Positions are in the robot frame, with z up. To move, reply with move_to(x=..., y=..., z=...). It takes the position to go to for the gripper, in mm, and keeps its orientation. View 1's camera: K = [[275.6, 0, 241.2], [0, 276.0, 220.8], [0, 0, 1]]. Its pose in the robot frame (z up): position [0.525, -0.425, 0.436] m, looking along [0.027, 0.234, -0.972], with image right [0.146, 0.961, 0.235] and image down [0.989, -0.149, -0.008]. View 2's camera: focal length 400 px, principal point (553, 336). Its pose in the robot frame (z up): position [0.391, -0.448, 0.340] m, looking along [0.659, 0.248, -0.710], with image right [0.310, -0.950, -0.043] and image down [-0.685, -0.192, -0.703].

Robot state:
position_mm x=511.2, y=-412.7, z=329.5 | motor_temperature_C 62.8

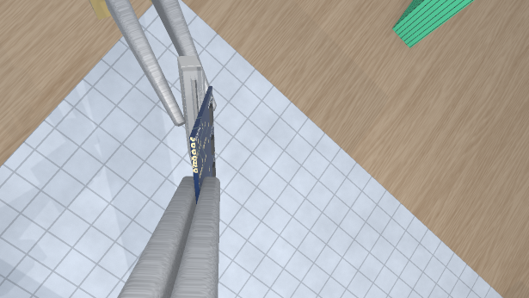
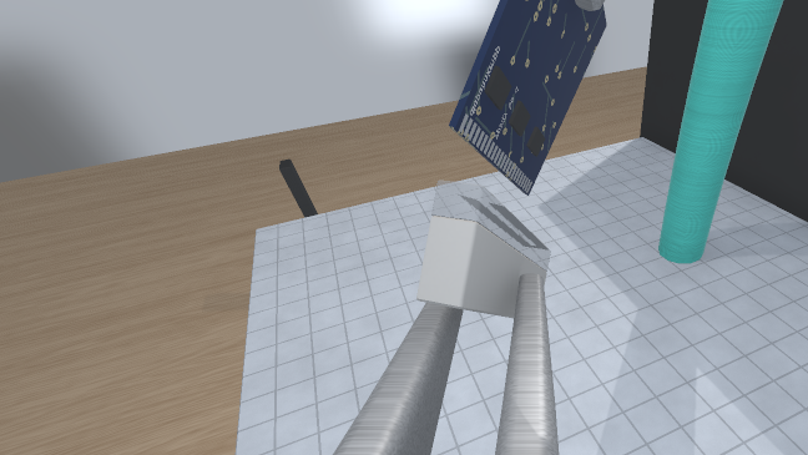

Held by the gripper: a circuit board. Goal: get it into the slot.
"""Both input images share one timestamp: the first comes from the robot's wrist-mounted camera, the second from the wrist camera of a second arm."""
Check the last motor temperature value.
62.8 C

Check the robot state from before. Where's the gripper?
x=511.2, y=-412.7, z=329.5
